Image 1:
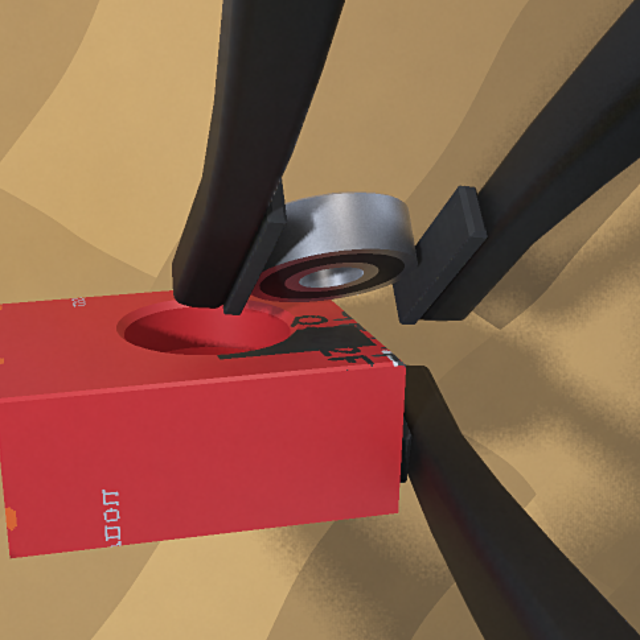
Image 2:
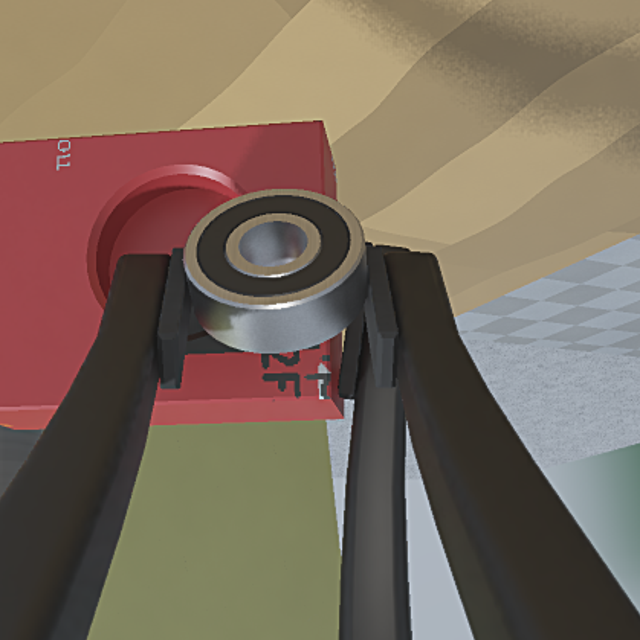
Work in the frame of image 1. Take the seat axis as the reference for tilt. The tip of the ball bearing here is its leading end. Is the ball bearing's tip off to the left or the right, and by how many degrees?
The right, 7°
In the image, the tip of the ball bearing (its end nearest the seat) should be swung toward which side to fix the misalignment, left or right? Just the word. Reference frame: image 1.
left
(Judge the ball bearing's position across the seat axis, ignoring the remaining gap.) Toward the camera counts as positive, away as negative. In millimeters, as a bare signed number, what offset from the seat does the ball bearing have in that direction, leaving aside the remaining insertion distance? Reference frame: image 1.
3.2
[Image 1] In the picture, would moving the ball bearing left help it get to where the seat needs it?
Yes
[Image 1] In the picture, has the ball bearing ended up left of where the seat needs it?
No
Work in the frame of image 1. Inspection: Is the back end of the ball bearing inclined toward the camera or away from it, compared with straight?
The back end is inclined 32° away from the camera.
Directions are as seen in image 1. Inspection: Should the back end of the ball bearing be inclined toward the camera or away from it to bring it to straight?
The back end should be inclined 32° toward the camera.
